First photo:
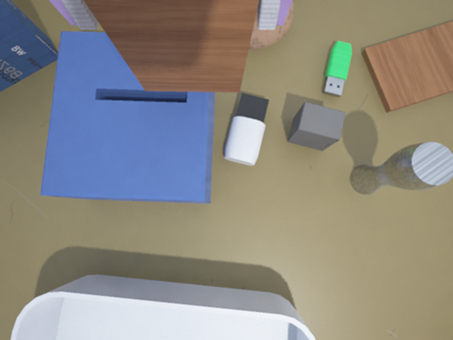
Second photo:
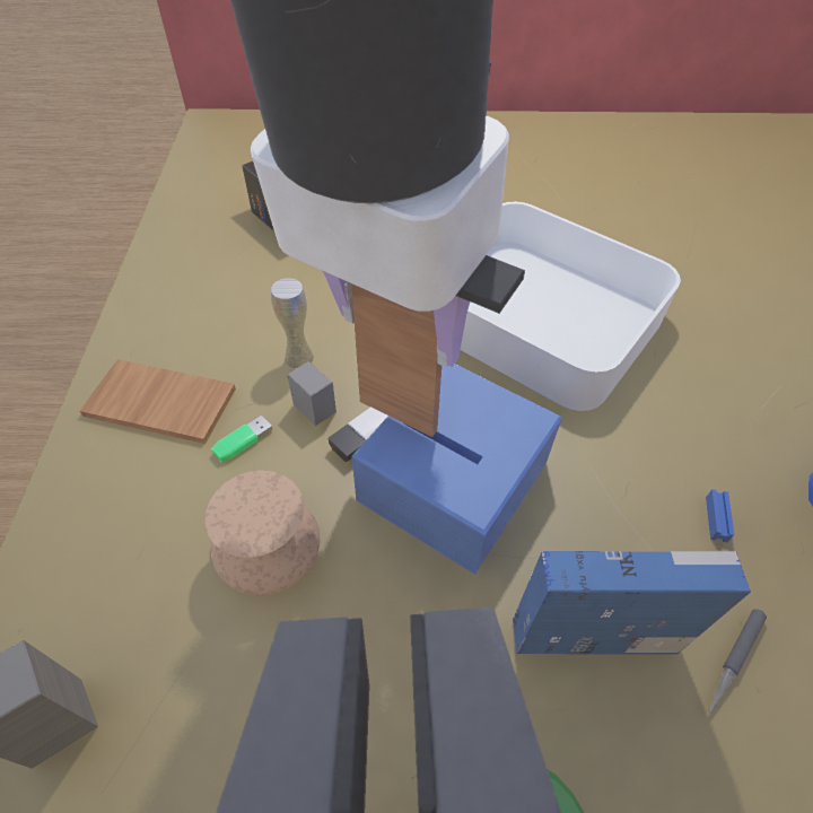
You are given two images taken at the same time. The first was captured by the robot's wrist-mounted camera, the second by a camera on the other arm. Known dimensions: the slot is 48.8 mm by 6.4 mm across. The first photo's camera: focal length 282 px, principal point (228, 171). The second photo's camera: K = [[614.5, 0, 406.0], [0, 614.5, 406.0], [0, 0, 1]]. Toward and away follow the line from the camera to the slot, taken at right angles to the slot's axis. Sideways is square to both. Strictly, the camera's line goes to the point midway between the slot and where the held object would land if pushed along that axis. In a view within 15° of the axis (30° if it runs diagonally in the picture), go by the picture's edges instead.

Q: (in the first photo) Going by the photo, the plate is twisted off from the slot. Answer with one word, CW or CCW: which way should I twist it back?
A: CW
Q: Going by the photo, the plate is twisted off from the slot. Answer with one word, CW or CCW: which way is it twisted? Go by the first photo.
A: CCW
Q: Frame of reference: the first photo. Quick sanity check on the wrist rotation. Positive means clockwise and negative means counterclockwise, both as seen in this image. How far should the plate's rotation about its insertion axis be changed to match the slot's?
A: 1.9°
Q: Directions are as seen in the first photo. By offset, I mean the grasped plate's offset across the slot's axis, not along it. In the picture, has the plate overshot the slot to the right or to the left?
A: It has overshot to the right.
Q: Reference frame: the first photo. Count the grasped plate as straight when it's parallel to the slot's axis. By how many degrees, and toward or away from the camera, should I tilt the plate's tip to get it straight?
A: 3.6 degrees, toward the camera.
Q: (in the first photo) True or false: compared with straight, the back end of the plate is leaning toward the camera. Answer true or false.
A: true
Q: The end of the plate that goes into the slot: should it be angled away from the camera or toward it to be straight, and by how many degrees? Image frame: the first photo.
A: Toward the camera, 3.6°
